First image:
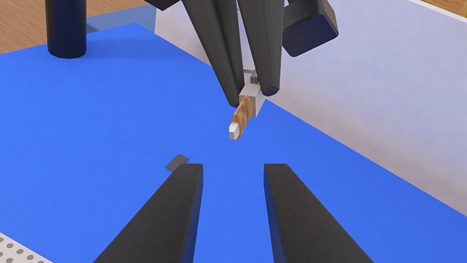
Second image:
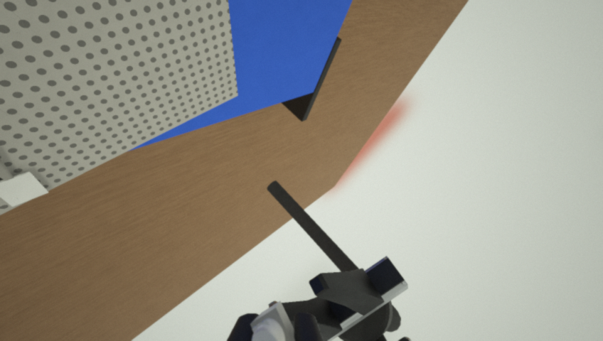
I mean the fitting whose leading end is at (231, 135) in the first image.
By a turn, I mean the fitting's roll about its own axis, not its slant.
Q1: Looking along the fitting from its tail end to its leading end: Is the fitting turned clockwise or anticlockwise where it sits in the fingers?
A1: anticlockwise

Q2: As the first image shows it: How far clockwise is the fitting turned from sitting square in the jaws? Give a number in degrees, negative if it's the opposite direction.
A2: +29

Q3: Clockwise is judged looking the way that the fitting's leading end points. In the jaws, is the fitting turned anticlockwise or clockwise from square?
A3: anticlockwise
